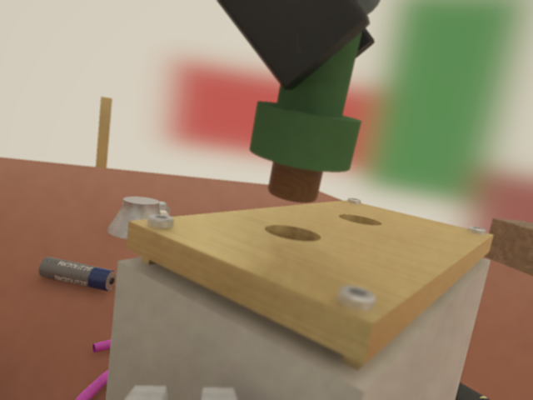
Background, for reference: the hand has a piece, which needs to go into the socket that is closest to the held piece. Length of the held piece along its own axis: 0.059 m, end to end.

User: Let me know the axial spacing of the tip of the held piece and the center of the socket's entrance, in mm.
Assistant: 10.7
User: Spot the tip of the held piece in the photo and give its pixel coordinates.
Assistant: (292, 194)
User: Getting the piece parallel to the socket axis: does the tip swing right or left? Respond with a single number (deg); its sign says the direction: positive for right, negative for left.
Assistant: +2.2
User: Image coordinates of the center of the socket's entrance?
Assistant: (292, 232)
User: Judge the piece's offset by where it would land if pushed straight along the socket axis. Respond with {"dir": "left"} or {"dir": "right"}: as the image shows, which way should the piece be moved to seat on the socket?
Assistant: {"dir": "right"}
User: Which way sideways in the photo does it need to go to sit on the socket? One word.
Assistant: right
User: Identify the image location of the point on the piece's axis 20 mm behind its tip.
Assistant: (306, 123)
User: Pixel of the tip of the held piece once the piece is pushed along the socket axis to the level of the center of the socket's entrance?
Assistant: (286, 231)
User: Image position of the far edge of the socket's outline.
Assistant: (293, 226)
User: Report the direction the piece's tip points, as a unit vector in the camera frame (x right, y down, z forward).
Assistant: [-0.17, 0.94, 0.30]
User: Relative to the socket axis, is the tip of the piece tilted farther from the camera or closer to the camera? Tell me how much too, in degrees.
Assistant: 7.5° farther
